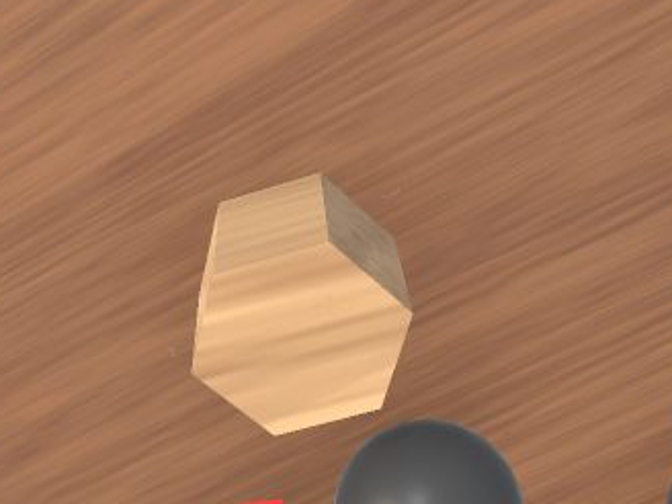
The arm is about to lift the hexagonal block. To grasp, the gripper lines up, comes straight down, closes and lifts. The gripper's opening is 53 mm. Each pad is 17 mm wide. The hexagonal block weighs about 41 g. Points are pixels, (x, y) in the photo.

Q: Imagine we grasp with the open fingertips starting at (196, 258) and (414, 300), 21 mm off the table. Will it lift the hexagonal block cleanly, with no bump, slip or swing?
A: Yes
